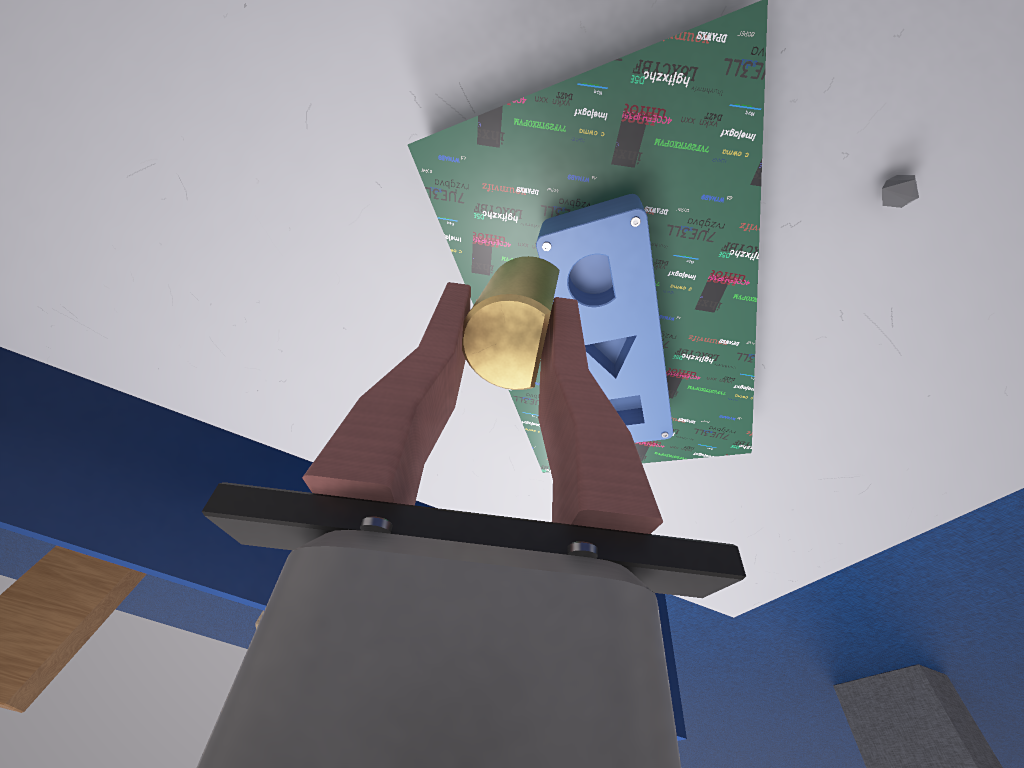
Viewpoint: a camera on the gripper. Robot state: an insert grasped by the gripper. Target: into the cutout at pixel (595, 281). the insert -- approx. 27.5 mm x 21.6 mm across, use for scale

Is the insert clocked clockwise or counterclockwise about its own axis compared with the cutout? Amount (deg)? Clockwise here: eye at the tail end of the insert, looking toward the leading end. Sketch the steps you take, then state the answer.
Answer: Across its leading end, its midline runs from (500, 292) to (558, 303)
Matched to the cutout, that would run from (502, 304) to (557, 290)
So it's rolled about 26° clockwise
Answer: 26 degrees clockwise
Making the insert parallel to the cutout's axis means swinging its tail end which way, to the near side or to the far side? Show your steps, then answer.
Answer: If it were straight, the insert would be seen about 26° from end-on
It's seen about 22° from end-on
Its tail end leans 26 - 22 = 4° to the near side, so its leading end points to the far side
Answer: far side
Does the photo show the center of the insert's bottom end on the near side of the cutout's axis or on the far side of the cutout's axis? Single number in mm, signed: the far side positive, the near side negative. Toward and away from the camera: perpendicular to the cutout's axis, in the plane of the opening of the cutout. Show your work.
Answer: Leading end at (529, 297), cutout at (595, 281)
Gap along the axis ≈ 82.5 mm
Pushed straight in, it lands at (548, 224)
Its miss has a component of 55.4 px to the near side
Scale that way ≈ 1.96 px/mm
Offset = 55.4 / 1.96 = 28.3 mm
Answer: -28.3
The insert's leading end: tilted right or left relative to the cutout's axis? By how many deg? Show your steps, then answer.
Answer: Leading end at (529, 297)
30 mm back along its center line: (514, 339)
If it were straight, that would be at (516, 346)
The difference has a component of 1.9 px left
At about 3.74 px/mm, that's 1.9 / 3.74 = 0.5 mm
Its tail end leans asin(0.5 / 30) = 1° that way, so its leading end points right
Answer: 1 degree right
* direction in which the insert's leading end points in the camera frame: [0.17, -0.55, 0.82]
